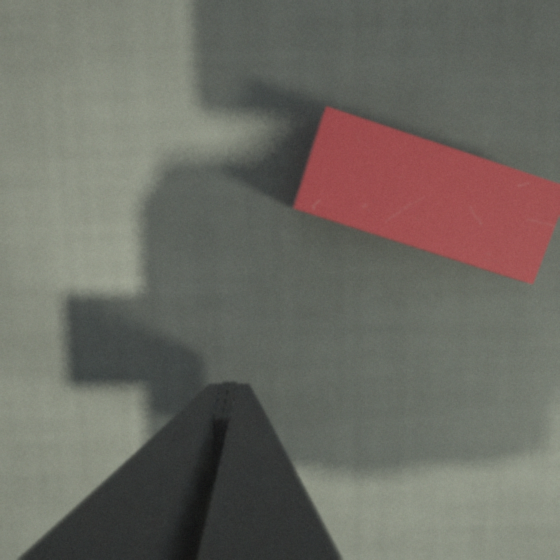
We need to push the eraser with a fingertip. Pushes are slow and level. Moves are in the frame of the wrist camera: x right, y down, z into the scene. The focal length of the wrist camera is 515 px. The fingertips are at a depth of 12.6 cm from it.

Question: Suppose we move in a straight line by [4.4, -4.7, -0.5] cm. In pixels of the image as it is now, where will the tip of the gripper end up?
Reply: [418, 217]

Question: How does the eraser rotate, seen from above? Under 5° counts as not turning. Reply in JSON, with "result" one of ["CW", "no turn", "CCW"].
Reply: {"result": "no turn"}

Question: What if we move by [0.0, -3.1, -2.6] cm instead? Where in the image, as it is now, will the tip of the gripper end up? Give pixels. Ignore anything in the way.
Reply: [217, 290]
